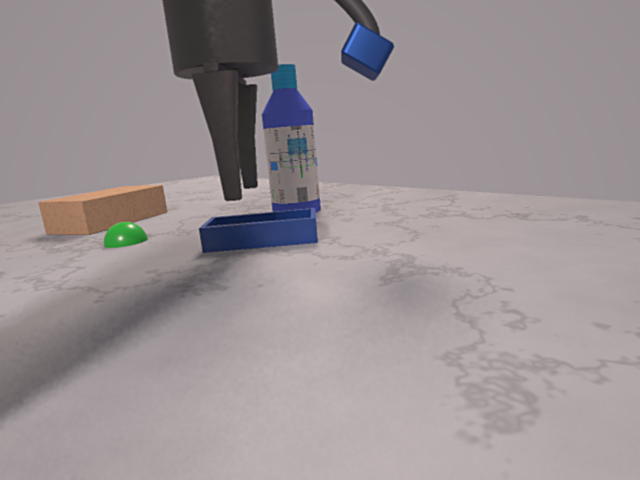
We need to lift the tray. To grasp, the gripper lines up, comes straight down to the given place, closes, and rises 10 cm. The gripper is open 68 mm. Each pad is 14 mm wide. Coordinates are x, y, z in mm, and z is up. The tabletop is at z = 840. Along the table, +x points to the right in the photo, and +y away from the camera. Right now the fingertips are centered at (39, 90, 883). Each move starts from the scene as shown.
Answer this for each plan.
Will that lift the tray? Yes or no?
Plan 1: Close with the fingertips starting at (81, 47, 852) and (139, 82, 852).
No
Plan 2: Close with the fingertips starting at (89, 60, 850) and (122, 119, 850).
No
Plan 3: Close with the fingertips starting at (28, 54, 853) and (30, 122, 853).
Yes
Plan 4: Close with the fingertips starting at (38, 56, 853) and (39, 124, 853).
Yes
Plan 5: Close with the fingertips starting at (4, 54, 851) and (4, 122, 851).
Yes
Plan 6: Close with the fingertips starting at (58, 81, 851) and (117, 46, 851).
Yes
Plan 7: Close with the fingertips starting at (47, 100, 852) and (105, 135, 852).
Yes
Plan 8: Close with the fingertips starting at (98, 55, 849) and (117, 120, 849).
No
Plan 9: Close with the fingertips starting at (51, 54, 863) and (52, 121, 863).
No
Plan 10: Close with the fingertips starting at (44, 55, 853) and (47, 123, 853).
Yes
